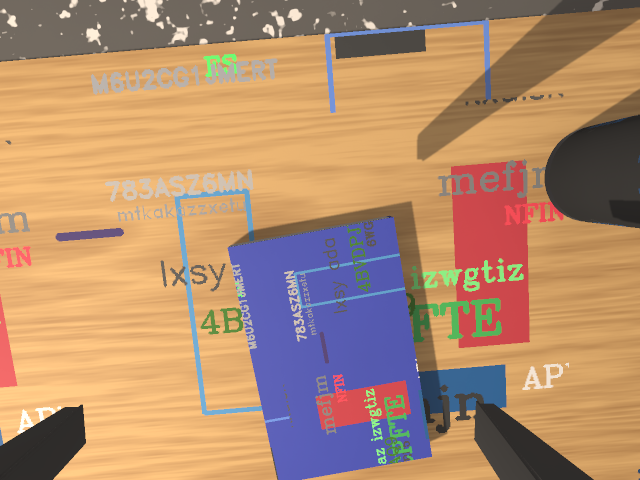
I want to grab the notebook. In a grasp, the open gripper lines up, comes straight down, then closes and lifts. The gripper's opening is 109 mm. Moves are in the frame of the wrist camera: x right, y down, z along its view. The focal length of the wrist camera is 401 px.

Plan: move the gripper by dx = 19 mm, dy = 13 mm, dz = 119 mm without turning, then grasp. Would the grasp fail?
No.
